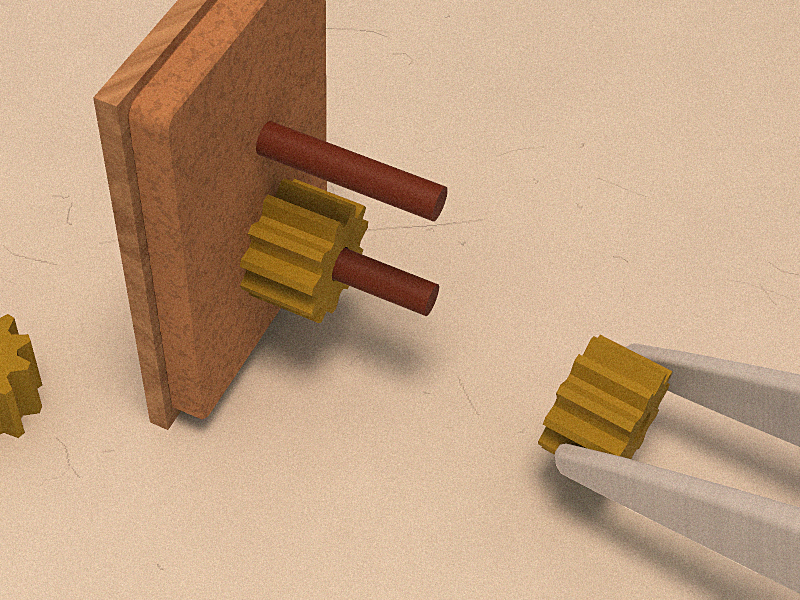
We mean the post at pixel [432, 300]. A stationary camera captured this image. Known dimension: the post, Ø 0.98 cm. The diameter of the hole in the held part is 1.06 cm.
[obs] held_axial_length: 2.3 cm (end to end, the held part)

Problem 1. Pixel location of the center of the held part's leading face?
(569, 391)

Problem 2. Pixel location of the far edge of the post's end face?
(435, 301)

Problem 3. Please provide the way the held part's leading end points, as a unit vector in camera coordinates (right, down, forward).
[-0.85, -0.44, 0.29]

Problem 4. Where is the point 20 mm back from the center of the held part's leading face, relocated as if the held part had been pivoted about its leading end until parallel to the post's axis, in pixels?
(635, 417)

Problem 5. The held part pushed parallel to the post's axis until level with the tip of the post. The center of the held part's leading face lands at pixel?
(429, 334)

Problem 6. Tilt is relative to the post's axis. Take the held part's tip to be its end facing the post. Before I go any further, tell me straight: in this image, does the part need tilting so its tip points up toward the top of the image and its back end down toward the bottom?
No

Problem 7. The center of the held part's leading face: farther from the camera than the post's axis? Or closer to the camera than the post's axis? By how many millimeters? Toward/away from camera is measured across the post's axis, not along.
farther, 13 mm

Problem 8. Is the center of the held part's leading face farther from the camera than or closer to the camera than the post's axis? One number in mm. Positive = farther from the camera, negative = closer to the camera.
+13

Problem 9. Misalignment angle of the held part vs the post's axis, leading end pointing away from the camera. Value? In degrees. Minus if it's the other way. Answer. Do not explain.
+3

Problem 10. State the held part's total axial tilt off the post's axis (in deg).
7°
